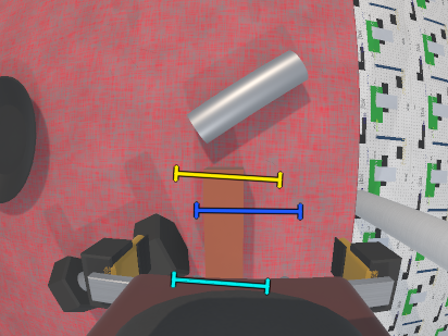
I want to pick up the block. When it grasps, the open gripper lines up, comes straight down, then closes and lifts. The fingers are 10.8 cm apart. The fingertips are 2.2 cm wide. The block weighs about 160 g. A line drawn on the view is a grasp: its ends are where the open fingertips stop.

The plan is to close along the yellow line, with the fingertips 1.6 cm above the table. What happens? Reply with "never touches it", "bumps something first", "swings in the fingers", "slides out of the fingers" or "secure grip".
secure grip
